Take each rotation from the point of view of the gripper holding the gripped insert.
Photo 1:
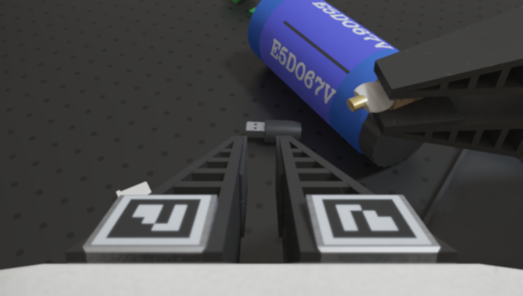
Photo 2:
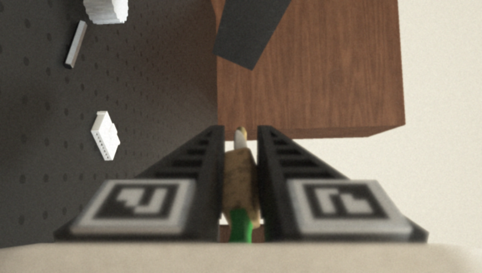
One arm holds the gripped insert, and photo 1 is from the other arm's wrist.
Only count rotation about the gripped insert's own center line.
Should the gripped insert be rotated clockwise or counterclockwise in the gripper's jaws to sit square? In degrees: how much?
16° clockwise
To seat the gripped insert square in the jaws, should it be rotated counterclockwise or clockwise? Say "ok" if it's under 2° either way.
clockwise
